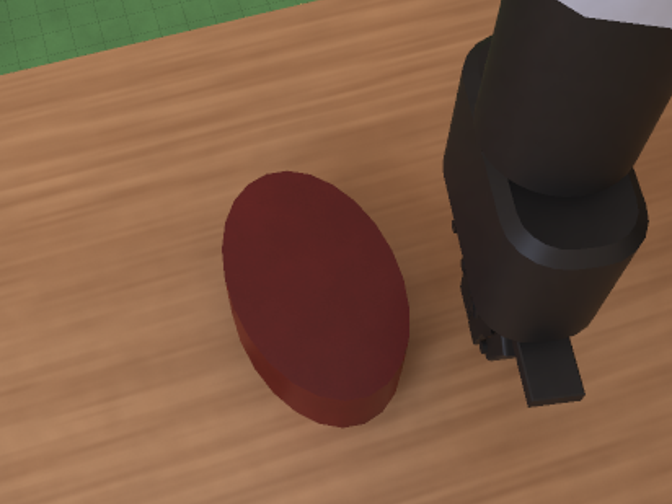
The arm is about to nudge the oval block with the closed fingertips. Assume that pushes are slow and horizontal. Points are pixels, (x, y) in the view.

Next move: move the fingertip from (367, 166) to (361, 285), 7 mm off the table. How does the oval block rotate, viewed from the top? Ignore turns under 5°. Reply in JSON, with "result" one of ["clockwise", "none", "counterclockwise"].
{"result": "clockwise"}
